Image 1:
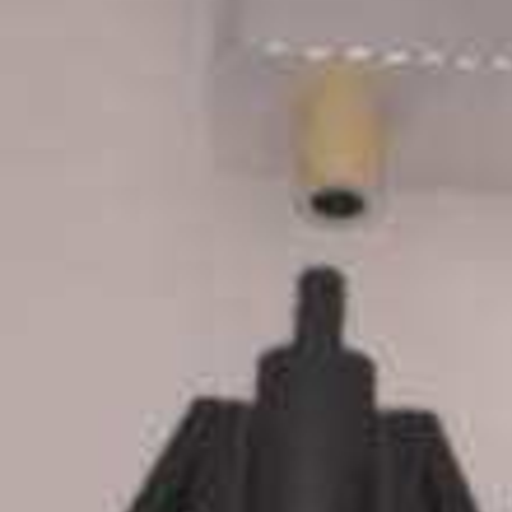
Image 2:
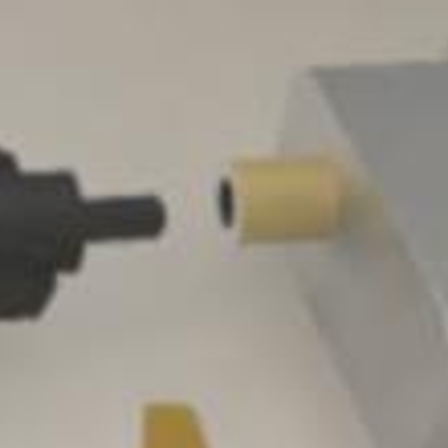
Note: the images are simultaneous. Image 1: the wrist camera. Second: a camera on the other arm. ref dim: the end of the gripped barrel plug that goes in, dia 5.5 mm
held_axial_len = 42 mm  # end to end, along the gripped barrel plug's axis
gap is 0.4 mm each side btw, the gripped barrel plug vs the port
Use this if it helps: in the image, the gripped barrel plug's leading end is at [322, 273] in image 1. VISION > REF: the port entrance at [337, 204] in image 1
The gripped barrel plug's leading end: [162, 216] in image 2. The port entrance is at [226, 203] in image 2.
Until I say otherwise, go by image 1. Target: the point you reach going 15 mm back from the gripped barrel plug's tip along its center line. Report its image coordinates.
[314, 403]
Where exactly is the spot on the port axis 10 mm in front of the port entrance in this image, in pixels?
[333, 285]
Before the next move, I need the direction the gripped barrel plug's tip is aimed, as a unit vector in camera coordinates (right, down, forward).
[0.05, -0.83, 0.55]
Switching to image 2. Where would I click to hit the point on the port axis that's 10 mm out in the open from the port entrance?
[146, 208]
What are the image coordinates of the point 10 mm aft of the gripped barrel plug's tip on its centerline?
[80, 221]
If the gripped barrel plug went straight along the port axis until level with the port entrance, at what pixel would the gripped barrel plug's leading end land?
[220, 212]
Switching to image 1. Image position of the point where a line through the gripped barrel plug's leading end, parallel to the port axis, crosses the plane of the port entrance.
[325, 215]
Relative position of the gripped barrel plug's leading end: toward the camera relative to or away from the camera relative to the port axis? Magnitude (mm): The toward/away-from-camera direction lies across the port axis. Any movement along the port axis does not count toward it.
2 mm away
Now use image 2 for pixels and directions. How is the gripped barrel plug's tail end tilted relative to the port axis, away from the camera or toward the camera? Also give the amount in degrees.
0°
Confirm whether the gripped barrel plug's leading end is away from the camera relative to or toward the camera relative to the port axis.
Away
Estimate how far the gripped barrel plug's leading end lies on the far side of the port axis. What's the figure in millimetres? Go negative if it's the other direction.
3
